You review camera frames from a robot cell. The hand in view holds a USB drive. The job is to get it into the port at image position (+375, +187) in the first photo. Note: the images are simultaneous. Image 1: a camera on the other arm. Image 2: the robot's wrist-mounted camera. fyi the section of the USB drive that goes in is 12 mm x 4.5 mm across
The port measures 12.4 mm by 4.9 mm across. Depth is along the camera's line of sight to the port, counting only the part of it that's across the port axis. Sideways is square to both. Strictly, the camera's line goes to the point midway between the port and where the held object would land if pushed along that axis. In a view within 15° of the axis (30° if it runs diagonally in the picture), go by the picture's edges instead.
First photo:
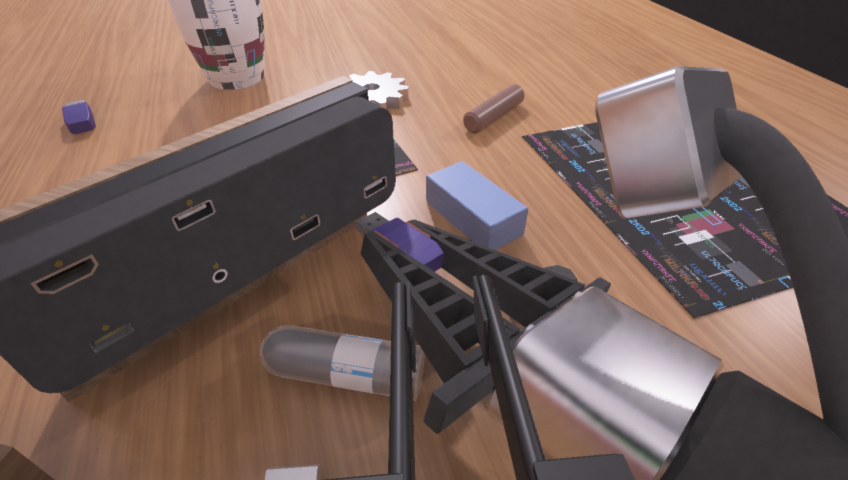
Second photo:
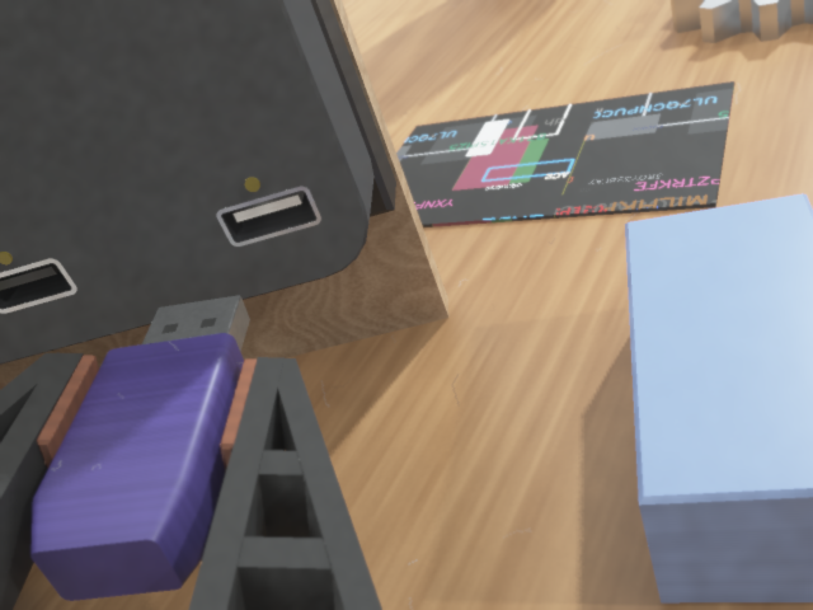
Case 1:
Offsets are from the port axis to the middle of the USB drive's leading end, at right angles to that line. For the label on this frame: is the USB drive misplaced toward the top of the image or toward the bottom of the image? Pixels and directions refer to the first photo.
Bottom

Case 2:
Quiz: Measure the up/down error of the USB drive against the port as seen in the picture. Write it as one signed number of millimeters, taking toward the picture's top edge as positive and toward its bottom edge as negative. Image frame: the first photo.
-15.0 mm

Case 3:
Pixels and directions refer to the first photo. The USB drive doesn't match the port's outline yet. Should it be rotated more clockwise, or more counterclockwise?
It should be rotated more counterclockwise.

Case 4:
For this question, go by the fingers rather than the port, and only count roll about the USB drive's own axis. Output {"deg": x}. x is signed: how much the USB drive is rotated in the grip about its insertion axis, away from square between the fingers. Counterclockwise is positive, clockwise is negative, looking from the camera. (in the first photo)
{"deg": 12}

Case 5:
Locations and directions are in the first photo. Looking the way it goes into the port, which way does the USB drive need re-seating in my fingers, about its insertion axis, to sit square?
Clockwise

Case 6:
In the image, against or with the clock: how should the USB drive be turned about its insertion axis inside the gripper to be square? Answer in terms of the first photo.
with the clock

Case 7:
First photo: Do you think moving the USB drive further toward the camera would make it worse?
Yes

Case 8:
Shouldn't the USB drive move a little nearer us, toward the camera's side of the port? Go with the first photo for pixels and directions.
No
